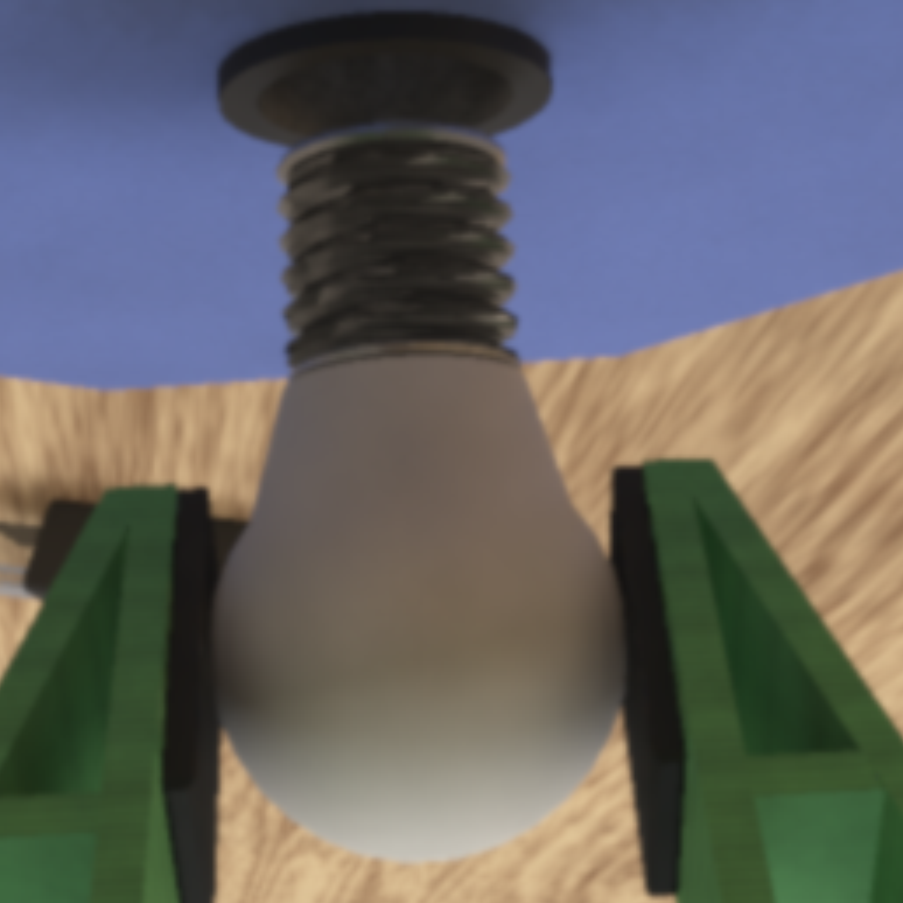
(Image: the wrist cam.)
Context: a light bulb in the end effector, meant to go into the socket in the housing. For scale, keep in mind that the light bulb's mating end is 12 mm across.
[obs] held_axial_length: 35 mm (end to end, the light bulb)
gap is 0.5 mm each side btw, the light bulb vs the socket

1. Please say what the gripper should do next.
It's lined up and straight, so push it straight in.
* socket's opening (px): (385, 100)
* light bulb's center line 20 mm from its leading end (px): (413, 546)
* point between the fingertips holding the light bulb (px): (413, 544)
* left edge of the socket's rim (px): (257, 106)
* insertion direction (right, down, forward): [-0.06, -0.96, 0.28]
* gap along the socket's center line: 2.9 mm
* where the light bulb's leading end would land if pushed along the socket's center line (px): (389, 101)
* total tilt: 0°
